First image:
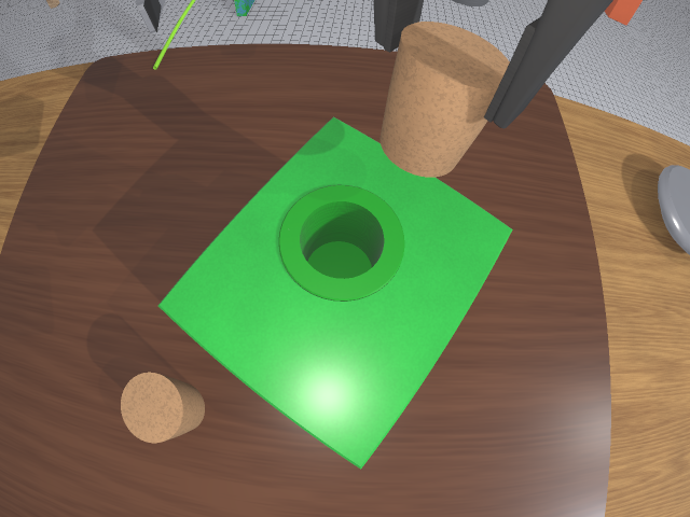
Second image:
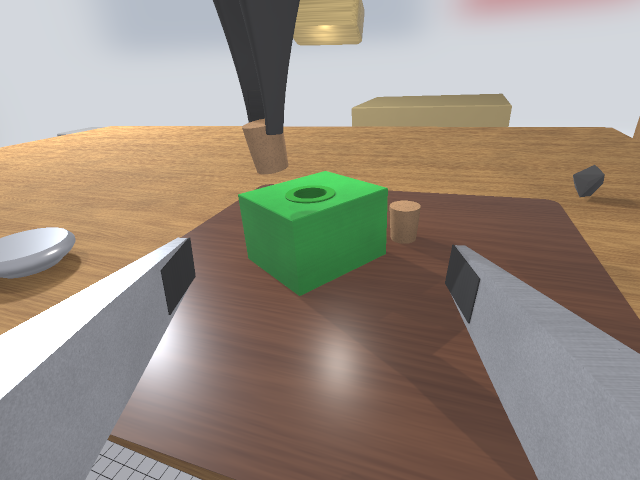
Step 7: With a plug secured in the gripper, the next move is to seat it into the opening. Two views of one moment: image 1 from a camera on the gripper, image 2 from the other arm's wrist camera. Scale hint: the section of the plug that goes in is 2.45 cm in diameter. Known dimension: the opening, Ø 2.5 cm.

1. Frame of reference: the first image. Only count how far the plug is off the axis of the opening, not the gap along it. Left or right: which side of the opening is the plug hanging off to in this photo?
right

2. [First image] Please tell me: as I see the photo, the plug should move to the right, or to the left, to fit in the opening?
To the left

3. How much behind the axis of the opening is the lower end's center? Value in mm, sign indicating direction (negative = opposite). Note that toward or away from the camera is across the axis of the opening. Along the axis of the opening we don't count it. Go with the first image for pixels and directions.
22.0

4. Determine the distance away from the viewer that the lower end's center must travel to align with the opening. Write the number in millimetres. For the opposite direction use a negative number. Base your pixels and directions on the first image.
-22.0

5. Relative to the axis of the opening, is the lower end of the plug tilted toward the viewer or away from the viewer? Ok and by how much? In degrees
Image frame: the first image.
7° toward
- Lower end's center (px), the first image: [419, 145]
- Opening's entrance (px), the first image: [342, 238]
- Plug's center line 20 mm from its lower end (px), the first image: [444, 88]
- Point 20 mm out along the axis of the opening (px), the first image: [345, 205]
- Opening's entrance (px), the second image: [310, 192]
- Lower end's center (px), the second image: [272, 168]
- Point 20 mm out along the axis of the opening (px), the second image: [308, 166]
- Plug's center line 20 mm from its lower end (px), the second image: [265, 139]
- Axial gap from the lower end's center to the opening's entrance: 22.8 mm
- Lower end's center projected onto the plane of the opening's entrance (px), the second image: [276, 199]
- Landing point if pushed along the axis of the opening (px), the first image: [404, 189]

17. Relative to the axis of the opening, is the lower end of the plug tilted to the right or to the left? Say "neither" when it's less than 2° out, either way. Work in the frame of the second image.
Right

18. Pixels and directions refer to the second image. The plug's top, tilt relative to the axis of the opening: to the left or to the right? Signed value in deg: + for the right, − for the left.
-7
